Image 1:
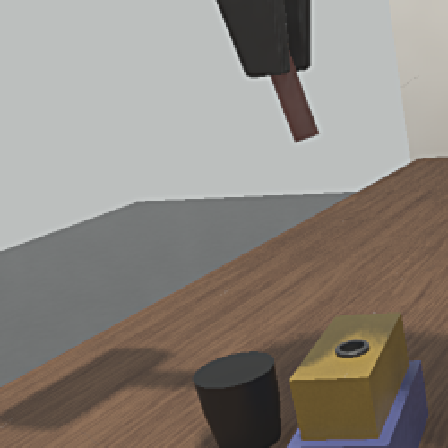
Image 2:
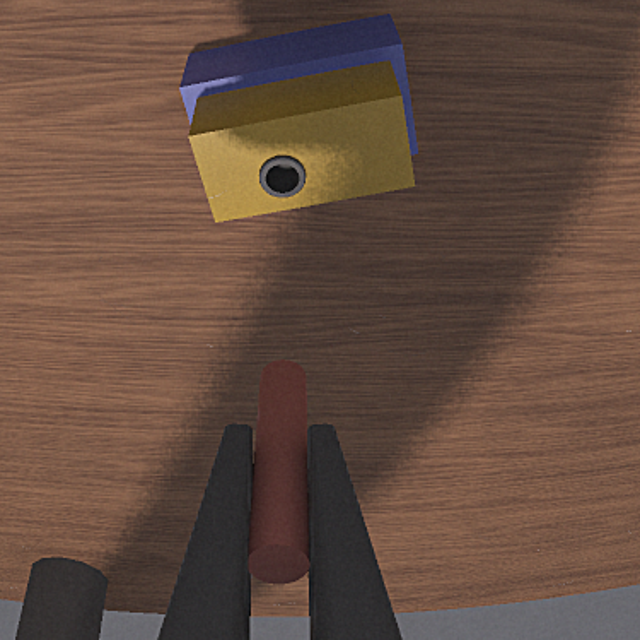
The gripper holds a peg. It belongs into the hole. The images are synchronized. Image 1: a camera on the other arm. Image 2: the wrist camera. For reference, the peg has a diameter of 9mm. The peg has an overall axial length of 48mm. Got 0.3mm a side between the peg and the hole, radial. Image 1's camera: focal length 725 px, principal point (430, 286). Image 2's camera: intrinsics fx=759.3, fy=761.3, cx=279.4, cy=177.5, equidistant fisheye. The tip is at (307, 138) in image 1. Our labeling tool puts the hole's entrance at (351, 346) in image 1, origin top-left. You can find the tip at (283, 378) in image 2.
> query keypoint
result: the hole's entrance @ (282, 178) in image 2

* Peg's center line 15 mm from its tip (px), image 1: (291, 95)
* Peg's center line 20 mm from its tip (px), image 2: (281, 444)
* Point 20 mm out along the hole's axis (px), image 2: (282, 219)
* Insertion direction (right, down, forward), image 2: [0.00, -0.52, 0.85]
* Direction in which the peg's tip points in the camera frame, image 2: [0.02, -0.34, 0.94]
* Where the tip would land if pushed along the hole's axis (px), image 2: (282, 169)
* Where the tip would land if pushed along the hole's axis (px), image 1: (345, 346)

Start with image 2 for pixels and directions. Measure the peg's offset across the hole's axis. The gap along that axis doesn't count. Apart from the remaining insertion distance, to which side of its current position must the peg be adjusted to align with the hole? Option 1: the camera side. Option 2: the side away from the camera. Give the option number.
2

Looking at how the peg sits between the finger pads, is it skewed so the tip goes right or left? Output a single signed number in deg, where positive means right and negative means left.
1

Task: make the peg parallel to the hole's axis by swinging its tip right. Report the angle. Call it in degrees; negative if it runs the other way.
-1

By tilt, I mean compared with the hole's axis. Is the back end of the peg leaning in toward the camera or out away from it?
toward

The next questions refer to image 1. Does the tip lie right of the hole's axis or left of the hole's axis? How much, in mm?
3 mm left

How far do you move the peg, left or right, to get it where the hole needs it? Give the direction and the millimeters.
3 mm right
